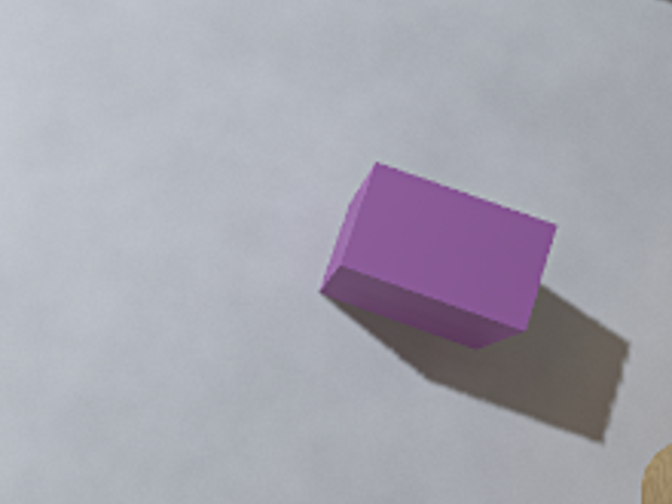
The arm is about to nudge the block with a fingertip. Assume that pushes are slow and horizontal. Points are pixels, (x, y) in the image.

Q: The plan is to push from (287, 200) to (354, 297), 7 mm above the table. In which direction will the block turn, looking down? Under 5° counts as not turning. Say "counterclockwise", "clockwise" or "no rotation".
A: counterclockwise

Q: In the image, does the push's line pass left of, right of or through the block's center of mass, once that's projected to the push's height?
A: Left of it

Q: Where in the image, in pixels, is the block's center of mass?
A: (429, 261)

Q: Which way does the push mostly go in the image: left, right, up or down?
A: down
